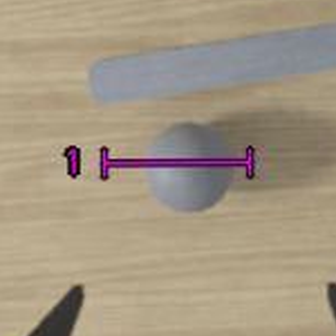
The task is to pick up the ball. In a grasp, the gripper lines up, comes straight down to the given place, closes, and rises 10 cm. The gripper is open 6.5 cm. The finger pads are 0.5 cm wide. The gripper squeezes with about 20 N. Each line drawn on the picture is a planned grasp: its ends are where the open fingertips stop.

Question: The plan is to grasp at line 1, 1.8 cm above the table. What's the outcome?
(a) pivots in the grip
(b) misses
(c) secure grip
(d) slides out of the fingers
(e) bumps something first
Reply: c
